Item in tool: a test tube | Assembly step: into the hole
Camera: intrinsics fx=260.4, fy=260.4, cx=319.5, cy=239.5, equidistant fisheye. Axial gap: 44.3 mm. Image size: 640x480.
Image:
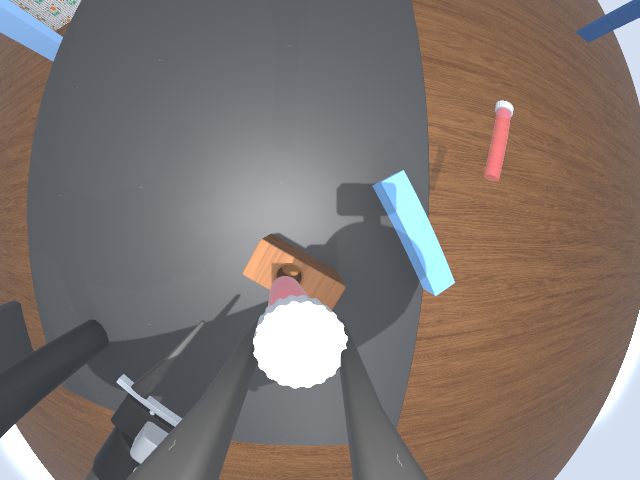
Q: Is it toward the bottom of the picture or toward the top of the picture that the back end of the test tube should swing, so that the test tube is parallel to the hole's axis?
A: down
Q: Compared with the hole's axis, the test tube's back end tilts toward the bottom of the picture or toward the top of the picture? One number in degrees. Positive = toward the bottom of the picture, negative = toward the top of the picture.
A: -9
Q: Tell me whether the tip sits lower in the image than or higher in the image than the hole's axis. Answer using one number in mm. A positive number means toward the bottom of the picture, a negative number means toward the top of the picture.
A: 0
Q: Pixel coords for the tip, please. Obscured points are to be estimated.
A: (285, 290)
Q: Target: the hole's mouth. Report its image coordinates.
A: (288, 277)
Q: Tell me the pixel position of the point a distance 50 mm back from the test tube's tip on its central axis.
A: (288, 302)
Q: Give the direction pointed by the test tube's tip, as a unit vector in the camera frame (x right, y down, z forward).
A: [-0.17, 0.05, 0.98]
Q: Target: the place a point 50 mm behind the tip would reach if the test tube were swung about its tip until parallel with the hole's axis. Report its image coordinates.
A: (279, 314)
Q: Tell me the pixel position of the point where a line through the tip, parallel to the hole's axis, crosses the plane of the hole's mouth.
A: (288, 277)
